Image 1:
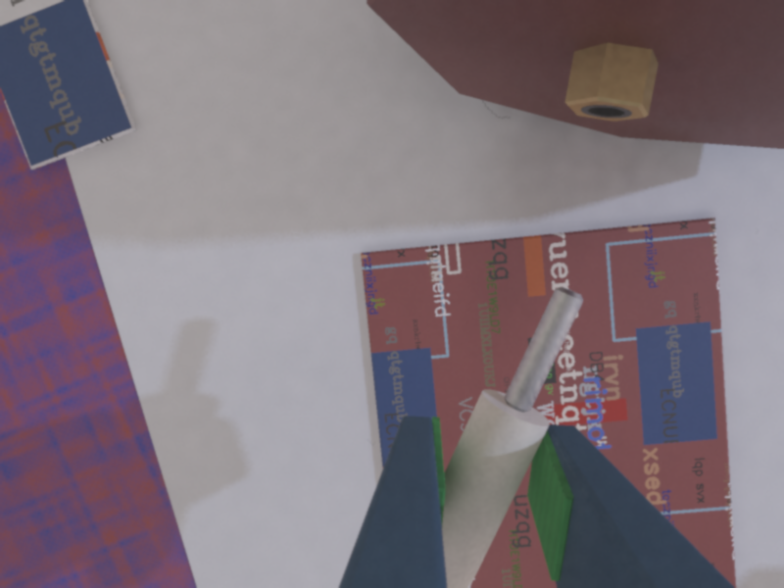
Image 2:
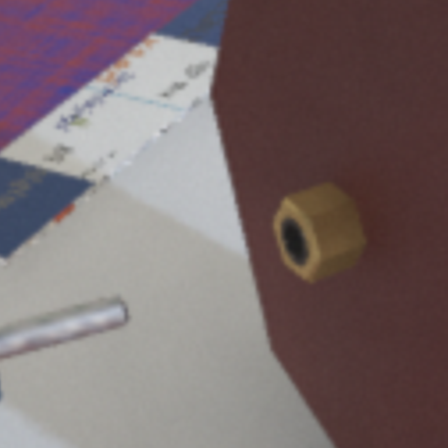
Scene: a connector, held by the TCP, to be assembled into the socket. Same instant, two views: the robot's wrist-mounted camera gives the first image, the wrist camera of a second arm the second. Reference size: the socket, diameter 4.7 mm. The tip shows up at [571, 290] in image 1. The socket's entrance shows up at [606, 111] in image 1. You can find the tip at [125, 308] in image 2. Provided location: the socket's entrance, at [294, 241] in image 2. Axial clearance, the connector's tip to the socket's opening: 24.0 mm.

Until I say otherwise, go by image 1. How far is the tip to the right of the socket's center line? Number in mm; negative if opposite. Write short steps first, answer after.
Tip at [571, 290], socket at [606, 111]
Gap along the axis ≈ 24.0 mm
Pushed straight in, it lands at [604, 112]
Its miss has a component of 1.5 px to the left
Scale that way ≈ 7.96 px/mm
Offset = 1.5 / 7.96 = 0.2 mm
Answer: -0.2
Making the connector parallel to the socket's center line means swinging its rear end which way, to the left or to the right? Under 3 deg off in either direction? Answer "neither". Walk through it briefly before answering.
Tip at [571, 290]
30 mm back along its center line: [480, 480]
If it were straight, that would be at [531, 501]
The difference has a component of 54.7 px to the left
At about 7.3 px/mm, that's 54.7 / 7.3 = 7.5 mm
Its rear end leans asin(7.5 / 30) = 14° that way, so its tip points to the right
Answer: Right
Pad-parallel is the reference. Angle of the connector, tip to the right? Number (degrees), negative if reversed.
20
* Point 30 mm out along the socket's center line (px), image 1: [564, 334]
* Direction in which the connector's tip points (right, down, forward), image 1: [0.39, -0.91, -0.15]
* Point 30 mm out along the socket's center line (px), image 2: [80, 320]
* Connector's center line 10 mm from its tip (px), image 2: [45, 330]
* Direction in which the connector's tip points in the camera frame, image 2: [0.96, -0.27, 0.10]
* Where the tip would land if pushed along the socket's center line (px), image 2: [294, 245]
